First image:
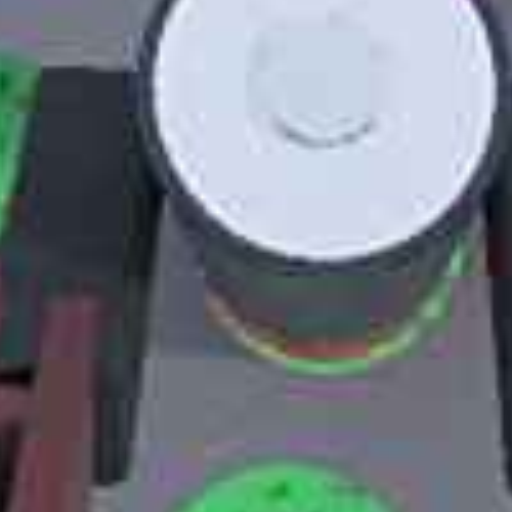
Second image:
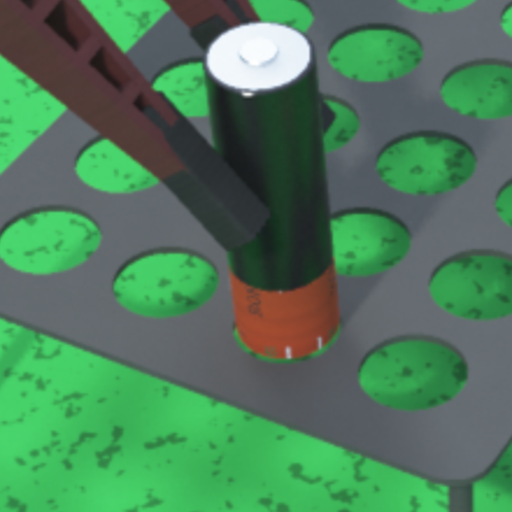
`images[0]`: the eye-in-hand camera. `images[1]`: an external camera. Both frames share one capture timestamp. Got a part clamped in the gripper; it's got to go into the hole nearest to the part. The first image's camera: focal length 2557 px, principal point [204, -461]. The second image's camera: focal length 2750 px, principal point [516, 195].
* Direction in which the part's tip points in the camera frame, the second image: [0.02, 0.73, 0.68]
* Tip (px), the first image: [321, 228]
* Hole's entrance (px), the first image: [326, 230]
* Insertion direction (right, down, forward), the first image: [0.09, 0.37, 0.93]
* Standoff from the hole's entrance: 0.001 m
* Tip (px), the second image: [288, 322]
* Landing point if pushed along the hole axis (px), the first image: [322, 229]
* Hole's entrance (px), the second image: [287, 325]
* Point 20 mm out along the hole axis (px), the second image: [281, 251]
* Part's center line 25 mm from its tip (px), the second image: [278, 232]
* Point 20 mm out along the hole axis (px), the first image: [315, 198]
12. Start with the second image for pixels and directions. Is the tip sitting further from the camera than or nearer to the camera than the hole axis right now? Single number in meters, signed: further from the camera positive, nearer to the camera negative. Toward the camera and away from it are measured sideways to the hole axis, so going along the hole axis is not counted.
0.000
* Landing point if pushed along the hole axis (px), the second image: [288, 324]
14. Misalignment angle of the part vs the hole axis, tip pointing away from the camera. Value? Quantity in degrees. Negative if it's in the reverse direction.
2
